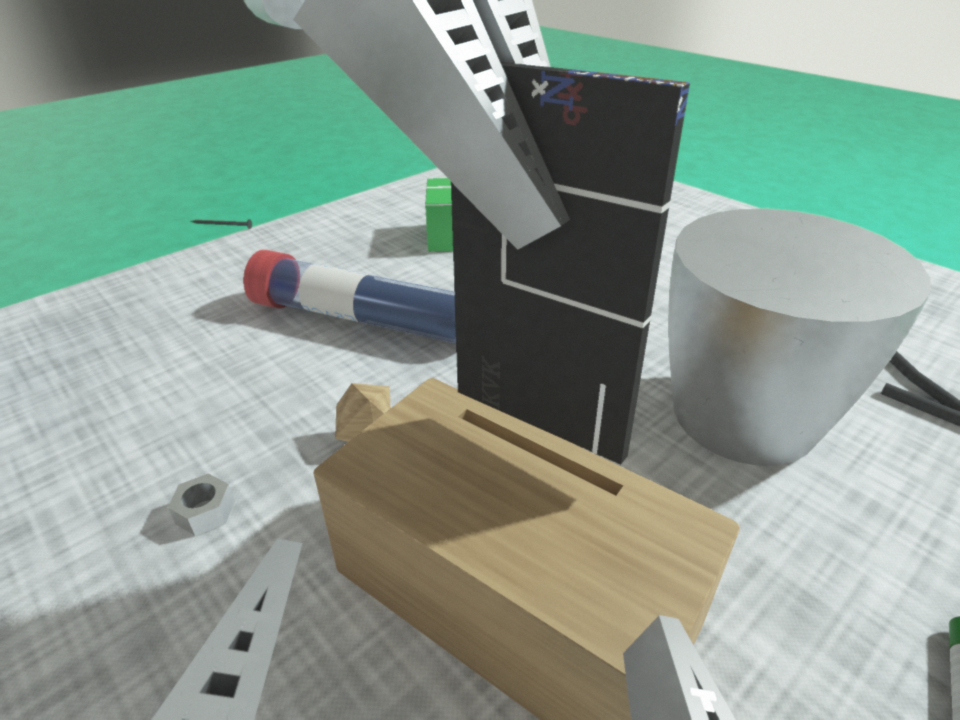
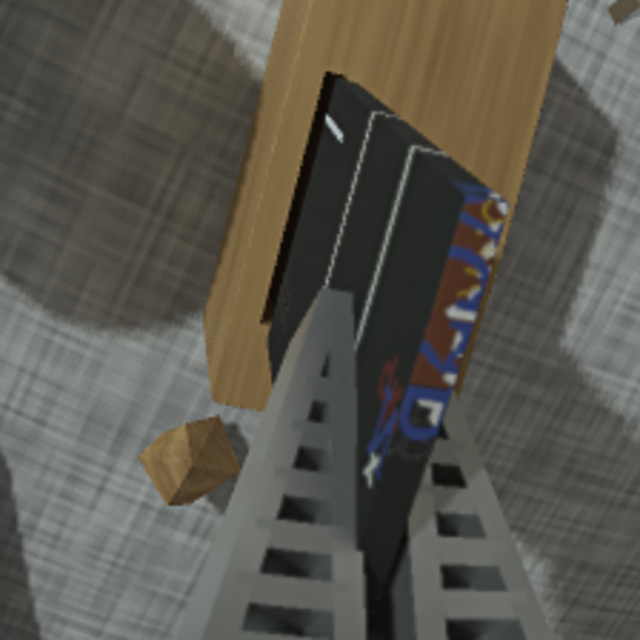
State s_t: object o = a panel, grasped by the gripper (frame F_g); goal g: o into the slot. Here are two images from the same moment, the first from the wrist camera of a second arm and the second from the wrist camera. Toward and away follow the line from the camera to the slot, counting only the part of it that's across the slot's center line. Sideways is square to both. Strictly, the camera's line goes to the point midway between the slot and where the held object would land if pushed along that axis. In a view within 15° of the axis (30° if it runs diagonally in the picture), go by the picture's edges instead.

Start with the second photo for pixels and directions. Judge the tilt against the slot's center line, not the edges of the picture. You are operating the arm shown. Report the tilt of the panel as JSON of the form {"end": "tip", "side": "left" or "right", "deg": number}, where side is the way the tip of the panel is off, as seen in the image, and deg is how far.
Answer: {"end": "tip", "side": "right", "deg": 3.4}
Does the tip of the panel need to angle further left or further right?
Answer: Further left
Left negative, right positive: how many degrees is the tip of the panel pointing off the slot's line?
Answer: 3.4°
